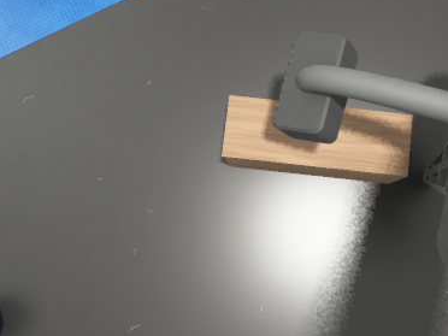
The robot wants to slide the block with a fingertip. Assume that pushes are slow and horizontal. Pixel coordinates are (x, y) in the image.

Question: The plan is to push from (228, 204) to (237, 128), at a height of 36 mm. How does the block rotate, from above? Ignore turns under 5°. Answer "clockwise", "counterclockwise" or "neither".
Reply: clockwise
